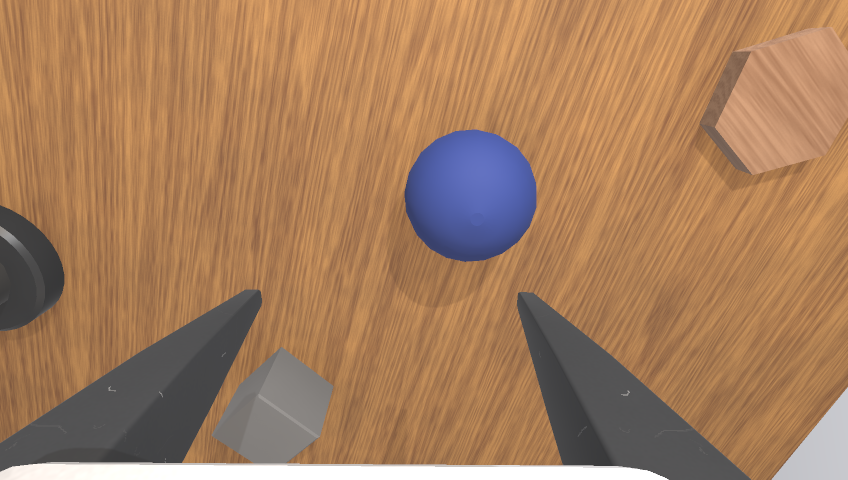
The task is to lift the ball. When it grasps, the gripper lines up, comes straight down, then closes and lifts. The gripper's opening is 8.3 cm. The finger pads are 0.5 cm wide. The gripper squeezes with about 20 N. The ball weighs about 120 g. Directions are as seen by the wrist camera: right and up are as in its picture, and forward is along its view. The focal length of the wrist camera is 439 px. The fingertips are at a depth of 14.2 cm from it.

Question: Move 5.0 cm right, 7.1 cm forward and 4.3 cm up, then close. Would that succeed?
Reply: No.

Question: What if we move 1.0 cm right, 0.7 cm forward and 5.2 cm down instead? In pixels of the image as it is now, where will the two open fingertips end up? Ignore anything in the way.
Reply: (297, 447) and (541, 449)

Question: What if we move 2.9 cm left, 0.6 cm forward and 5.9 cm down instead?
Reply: (183, 467) and (428, 468)

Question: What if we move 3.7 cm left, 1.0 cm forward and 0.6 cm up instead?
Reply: (165, 273) and (404, 276)

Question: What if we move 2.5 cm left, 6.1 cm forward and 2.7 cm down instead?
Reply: (256, 336) and (435, 338)
